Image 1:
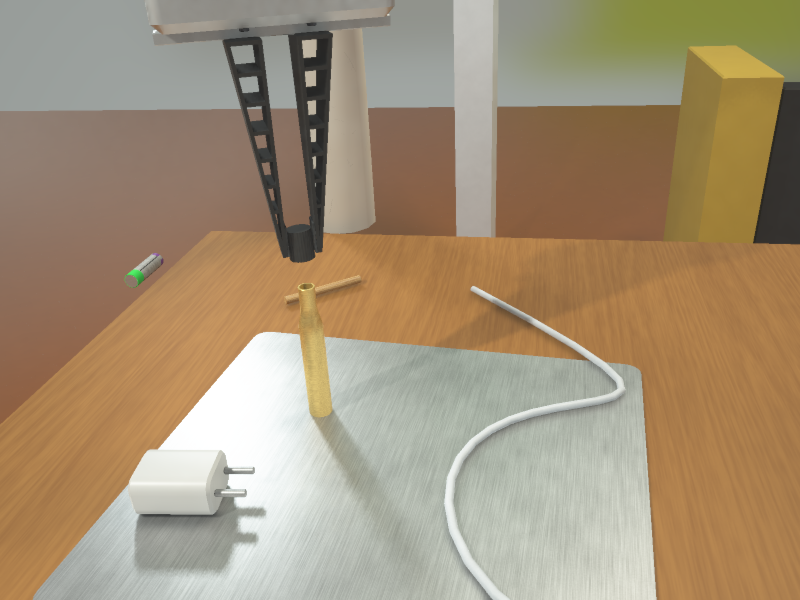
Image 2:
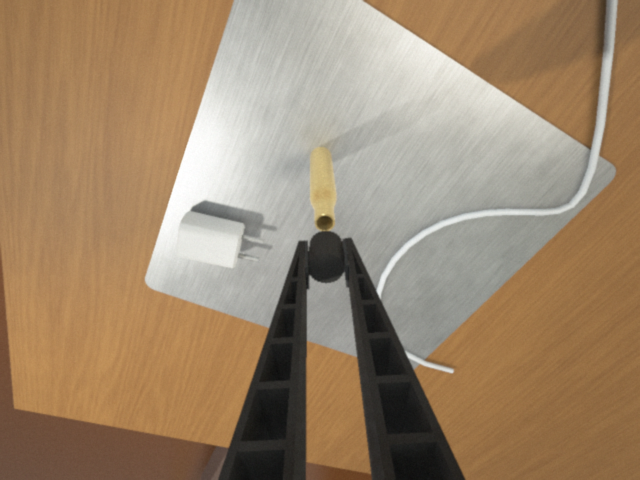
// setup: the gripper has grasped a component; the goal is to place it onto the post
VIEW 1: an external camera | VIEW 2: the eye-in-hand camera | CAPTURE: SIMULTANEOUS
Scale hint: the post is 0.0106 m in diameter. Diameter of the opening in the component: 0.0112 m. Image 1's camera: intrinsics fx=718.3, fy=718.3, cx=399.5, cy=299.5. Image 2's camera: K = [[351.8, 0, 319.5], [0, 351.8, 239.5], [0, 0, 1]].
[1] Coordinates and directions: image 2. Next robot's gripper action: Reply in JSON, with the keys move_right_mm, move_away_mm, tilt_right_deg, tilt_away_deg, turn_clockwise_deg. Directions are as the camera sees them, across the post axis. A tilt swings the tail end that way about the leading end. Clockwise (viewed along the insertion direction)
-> {"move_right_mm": 0.0, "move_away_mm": -0.1, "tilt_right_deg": 2, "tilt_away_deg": 2, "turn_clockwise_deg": 0}

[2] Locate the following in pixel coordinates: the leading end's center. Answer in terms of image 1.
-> (302, 257)

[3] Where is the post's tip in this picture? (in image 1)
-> (306, 286)

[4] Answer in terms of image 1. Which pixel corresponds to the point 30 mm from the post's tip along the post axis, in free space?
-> (300, 241)

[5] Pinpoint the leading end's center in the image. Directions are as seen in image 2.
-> (326, 244)

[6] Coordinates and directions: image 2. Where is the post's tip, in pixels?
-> (324, 223)

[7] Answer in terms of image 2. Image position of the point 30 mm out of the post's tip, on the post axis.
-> (327, 257)

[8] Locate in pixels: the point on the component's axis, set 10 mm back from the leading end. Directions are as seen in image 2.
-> (326, 256)

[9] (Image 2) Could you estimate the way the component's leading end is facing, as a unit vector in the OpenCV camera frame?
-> [0.01, -0.53, 0.85]

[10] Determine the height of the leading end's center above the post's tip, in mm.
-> 19.5 mm

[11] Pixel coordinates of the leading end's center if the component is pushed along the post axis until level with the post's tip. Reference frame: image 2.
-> (324, 223)

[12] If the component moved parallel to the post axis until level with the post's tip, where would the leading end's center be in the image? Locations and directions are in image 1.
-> (306, 286)
